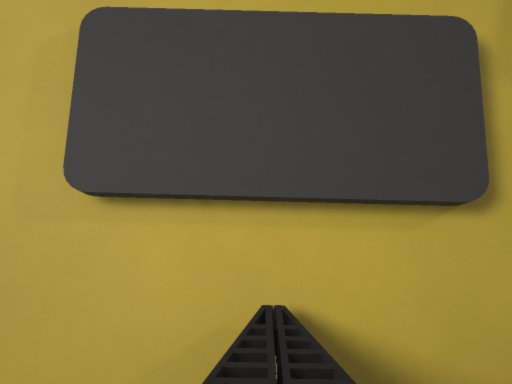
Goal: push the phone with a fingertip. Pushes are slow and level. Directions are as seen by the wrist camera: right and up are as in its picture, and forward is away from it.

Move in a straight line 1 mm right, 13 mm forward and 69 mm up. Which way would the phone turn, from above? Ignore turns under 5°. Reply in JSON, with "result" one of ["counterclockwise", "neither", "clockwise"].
{"result": "neither"}

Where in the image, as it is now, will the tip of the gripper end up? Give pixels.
(274, 132)

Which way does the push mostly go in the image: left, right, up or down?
up

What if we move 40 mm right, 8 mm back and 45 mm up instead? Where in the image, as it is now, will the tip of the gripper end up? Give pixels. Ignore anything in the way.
(389, 194)
